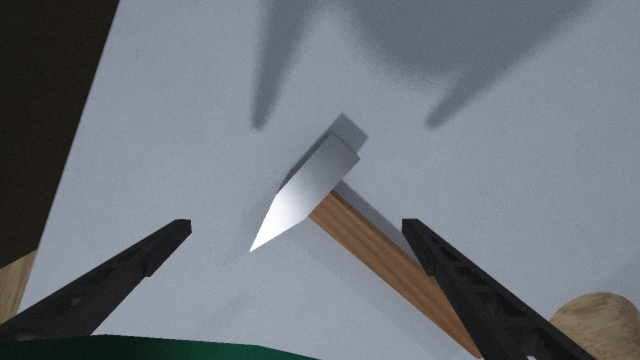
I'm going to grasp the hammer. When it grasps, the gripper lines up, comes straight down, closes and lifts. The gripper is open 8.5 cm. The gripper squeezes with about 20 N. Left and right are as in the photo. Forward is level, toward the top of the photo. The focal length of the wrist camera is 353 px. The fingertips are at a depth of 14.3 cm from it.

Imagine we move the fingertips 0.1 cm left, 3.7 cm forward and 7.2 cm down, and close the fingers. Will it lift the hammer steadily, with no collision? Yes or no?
No

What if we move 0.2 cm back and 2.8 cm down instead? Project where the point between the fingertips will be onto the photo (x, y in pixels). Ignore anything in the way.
(299, 209)

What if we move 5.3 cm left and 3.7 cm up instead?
(113, 269)

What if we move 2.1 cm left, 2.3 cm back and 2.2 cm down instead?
(257, 254)
